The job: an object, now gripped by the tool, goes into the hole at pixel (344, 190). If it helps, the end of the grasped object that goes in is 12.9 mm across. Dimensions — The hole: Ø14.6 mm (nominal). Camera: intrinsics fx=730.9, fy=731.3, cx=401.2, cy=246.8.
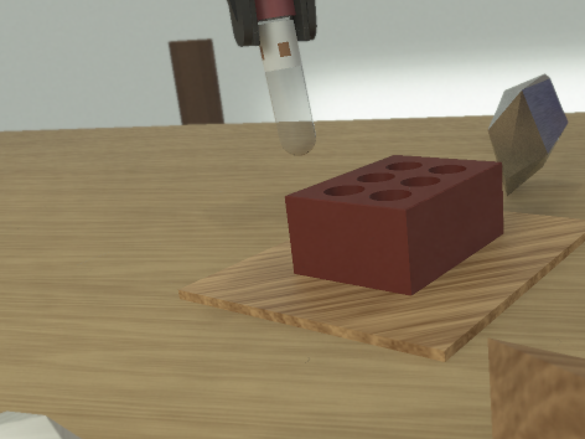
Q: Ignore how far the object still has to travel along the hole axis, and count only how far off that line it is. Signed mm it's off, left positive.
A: 13.7 mm
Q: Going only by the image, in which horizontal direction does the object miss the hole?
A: Leftward
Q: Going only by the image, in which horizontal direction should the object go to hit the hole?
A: Rightward
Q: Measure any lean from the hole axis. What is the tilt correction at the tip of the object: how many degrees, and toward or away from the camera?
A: 3° away from the camera
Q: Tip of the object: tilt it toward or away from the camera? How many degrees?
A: Away, 3°
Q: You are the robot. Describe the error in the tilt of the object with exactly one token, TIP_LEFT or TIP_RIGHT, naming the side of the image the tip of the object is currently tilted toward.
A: TIP_RIGHT
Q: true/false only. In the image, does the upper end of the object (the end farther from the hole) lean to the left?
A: true
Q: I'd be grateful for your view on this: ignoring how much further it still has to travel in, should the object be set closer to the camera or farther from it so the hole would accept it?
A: closer
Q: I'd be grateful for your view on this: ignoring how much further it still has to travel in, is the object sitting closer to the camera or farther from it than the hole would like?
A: farther
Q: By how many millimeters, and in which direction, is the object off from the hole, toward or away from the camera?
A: 9.0 mm away from the camera
